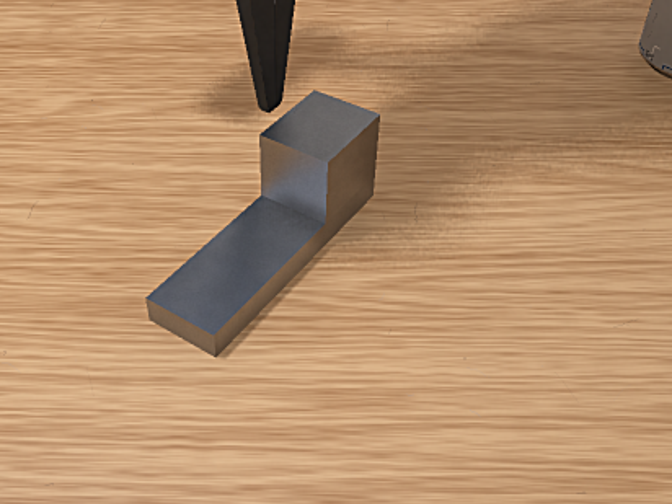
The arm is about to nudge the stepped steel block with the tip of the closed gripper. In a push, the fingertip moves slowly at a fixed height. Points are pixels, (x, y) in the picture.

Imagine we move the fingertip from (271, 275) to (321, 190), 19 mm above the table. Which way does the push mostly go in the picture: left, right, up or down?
up

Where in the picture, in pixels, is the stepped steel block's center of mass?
(293, 200)

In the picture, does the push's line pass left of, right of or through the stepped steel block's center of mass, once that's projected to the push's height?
Right of it

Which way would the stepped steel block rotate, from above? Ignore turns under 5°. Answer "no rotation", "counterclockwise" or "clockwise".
counterclockwise
